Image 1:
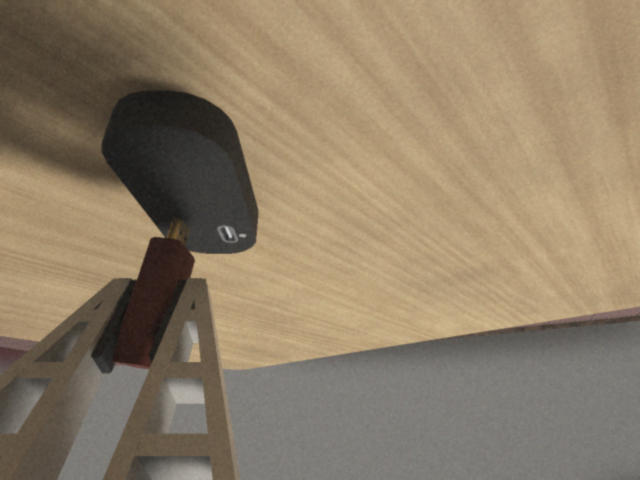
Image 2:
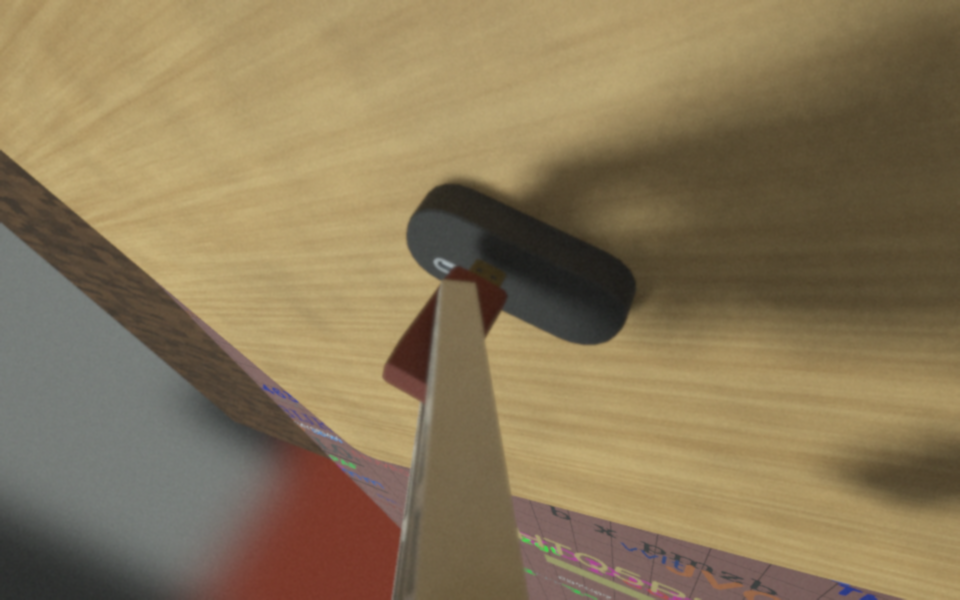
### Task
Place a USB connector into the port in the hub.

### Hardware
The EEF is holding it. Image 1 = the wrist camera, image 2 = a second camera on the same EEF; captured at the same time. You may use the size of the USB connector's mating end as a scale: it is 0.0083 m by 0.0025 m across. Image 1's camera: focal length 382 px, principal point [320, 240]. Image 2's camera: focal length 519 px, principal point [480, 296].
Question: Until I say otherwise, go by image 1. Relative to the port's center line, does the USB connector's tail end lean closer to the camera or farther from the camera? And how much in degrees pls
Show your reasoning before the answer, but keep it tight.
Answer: If it were straight, the USB connector would be seen about 62° from end-on
It's seen about 68° from end-on
Its tail end leans 68 - 62 = 6° farther from the camera, so its tip points closer to the camera
Answer: 6° farther
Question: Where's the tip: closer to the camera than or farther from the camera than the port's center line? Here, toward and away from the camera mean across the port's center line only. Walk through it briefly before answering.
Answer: Image 1: tip at [181, 224], port at [228, 234]
Image 2: tip at [491, 268], port at [452, 270]
Let g be the gap along the axis, d the offset away from image 1's camera, and s the offset to the right in image 1
s ≈ -12.5 mm
In image 1 it looks -1.2 mm out along the axis: 0.89 g + 0.46 d + 0.03 s = -1.2
In image 2 it looks 7.4 mm across the axis (right is positive): -0.99 d - 0.17 s = 7.4
Solving: g = 1.8 mm, d = -5.3 mm
Answer: Closer
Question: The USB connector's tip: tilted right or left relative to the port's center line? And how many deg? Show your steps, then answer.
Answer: Tip at [181, 224]
30 mm back along its center line: [147, 338]
If it were straight, that would be at [160, 337]
The difference has a component of 13.2 px left
At about 4.65 px/mm, that's 13.2 / 4.65 = 2.8 mm
Its tail end leans asin(2.8 / 30) = 5° that way, so its tip points right
Answer: 5° right
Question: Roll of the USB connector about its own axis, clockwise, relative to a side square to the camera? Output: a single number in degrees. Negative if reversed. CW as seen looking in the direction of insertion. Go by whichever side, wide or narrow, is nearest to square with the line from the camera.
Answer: -25
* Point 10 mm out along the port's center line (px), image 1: [224, 266]
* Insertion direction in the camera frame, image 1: [0.00, -0.89, 0.46]
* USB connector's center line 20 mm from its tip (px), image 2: [452, 327]
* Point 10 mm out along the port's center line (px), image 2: [435, 299]
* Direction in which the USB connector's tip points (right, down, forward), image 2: [0.42, -0.65, 0.63]
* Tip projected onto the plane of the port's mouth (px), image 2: [494, 262]
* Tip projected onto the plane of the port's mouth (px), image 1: [182, 218]
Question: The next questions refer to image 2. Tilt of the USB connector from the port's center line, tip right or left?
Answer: Right
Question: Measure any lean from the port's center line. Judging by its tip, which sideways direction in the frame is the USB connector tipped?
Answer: Right
